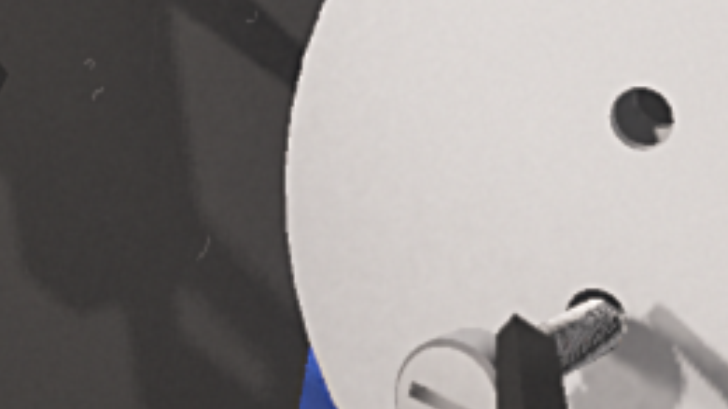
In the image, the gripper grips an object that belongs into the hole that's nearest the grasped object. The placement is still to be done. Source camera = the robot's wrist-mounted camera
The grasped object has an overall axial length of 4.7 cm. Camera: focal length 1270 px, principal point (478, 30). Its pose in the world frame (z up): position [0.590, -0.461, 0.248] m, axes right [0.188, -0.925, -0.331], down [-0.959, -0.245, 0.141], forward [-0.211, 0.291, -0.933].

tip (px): (600, 325)
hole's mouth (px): (596, 318)
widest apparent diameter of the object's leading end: 53 px
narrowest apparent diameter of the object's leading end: 46 px
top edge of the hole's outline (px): (596, 288)
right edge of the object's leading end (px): (624, 329)
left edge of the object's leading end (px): (576, 321)
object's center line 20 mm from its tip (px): (543, 355)
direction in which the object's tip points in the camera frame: [0.47, 0.01, 0.88]
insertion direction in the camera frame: [0.33, -0.14, 0.93]
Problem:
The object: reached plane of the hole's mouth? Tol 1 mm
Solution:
yes
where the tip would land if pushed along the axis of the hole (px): (601, 323)
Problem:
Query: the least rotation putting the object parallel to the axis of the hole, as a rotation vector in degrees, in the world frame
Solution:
[10, -6, 0]
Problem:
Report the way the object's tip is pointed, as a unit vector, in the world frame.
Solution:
[-0.10, -0.18, -0.98]
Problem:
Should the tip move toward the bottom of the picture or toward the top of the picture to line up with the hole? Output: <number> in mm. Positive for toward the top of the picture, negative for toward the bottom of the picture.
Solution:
0.7
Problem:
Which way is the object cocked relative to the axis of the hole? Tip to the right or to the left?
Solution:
right
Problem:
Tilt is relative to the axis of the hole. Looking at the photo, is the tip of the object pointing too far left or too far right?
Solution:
It's pointing too far right.
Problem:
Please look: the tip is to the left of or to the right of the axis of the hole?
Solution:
right
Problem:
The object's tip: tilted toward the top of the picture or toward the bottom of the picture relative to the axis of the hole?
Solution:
down
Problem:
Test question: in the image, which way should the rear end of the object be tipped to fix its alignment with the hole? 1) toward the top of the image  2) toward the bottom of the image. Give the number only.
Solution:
2
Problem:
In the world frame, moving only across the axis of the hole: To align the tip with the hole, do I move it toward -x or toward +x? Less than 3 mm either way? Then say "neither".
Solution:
neither
